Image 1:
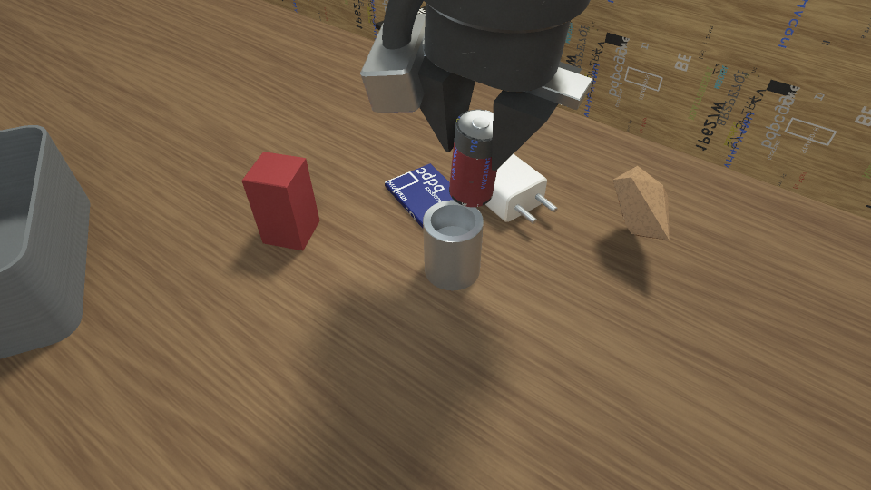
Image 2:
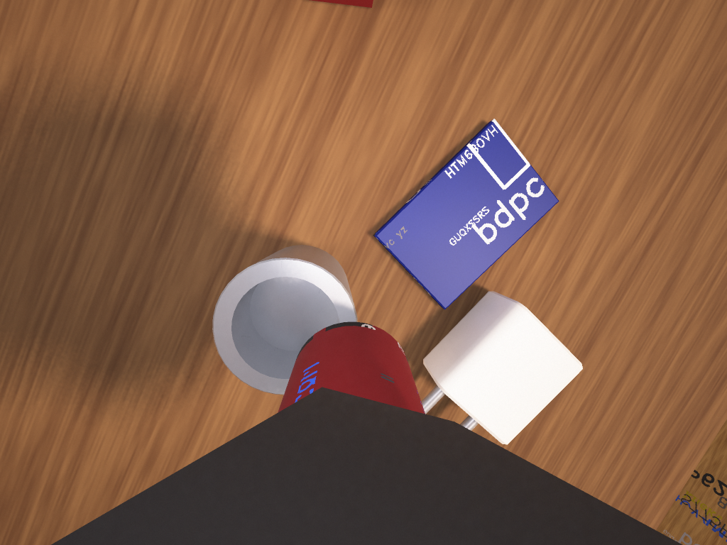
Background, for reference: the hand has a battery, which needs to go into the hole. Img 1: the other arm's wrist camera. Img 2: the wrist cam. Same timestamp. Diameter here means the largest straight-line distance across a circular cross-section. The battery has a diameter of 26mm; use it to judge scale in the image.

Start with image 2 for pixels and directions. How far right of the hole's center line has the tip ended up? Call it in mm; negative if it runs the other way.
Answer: 16
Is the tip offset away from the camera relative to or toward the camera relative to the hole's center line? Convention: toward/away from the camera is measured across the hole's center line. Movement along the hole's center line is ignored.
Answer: Away
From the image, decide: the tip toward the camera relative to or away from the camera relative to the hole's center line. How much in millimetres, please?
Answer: Away, 6 mm
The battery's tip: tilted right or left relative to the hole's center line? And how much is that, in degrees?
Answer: Right, 3.1 degrees
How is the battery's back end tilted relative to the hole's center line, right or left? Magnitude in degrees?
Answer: Left, 3.1 degrees
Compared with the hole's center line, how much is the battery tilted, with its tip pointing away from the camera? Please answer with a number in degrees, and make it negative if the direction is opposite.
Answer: -4.9
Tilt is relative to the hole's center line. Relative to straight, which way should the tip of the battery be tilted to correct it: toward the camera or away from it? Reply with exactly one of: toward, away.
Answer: away
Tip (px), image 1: (470, 191)
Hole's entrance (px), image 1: (453, 220)
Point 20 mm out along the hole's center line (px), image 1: (453, 194)
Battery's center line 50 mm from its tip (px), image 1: (480, 124)
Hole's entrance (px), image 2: (286, 329)
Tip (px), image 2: (351, 374)
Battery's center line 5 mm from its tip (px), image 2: (351, 387)
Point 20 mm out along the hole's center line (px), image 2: (271, 364)
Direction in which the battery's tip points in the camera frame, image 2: [-0.03, -0.23, 0.97]
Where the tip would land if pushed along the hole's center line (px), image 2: (349, 356)
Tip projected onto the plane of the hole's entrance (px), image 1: (470, 204)
